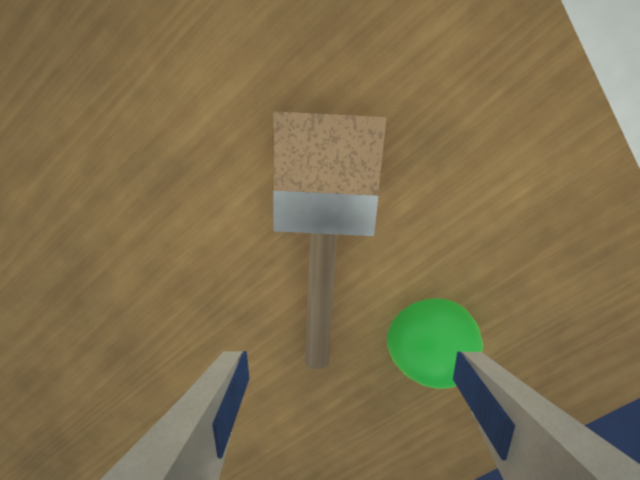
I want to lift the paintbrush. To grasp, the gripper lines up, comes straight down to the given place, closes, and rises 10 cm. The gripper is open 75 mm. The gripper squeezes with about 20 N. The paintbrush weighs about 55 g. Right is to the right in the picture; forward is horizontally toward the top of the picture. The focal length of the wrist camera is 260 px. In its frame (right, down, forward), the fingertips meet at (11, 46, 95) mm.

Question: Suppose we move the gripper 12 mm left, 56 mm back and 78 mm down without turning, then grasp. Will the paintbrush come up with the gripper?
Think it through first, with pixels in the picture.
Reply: Open fingertips: (267, 349) and (372, 349)
Their height above the table: 19 mm
Way in: clear.
Between the pads: nothing. They close 7 mm short of it.
Answer: No
